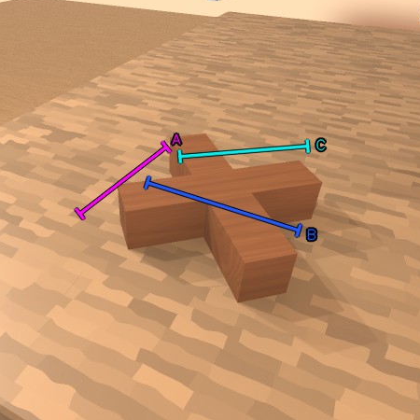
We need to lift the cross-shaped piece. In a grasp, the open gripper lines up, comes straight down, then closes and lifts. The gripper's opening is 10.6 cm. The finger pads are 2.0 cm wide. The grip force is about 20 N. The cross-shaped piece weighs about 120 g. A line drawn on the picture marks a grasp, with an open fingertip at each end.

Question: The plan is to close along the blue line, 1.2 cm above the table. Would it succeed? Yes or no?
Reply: Yes
